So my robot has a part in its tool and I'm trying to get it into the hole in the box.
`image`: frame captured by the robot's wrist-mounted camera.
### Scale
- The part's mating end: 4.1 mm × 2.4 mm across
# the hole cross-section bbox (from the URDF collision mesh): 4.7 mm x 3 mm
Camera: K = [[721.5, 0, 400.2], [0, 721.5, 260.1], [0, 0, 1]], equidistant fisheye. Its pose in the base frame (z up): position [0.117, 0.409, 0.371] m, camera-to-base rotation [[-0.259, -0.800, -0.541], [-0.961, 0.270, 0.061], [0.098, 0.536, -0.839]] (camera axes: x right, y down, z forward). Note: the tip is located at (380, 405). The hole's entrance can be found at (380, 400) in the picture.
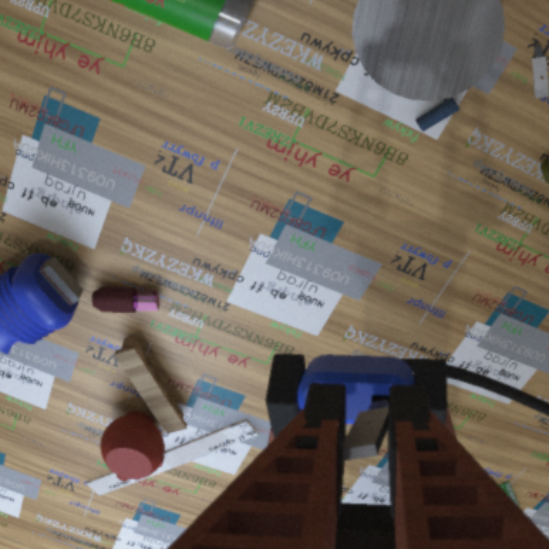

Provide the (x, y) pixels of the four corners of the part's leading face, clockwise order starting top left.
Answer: (371, 402), (387, 399), (389, 408), (373, 411)
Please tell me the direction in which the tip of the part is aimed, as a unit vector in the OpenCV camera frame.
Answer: [0.13, -0.14, 0.98]
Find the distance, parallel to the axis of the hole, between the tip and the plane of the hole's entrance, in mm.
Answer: 3.1 mm
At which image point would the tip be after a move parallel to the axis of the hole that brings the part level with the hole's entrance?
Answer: (380, 400)
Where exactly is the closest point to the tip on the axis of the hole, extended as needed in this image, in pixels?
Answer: (380, 405)
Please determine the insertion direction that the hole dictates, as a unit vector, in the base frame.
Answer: [-0.38, 0.00, -0.92]
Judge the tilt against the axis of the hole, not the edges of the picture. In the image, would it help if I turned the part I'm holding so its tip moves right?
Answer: No
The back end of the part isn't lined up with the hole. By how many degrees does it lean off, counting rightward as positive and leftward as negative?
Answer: -7°
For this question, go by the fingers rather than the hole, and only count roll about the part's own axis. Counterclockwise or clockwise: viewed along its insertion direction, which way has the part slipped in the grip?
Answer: It has slipped counterclockwise in the grip.
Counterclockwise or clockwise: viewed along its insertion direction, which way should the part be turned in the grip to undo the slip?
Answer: It should be turned clockwise in the grip.
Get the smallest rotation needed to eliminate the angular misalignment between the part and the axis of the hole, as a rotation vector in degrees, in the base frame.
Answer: [5, -4, -2]
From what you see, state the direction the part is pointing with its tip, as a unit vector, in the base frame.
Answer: [-0.45, -0.10, -0.89]
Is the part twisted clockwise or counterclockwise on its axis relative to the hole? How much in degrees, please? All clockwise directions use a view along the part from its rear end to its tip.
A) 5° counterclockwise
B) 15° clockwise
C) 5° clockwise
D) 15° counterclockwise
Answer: D
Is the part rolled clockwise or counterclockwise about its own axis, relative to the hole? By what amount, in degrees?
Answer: counterclockwise, 15°
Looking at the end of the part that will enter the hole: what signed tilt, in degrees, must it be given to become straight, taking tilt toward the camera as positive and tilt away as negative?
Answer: 2°
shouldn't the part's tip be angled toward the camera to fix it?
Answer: yes
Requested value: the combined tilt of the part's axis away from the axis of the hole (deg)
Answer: 7°
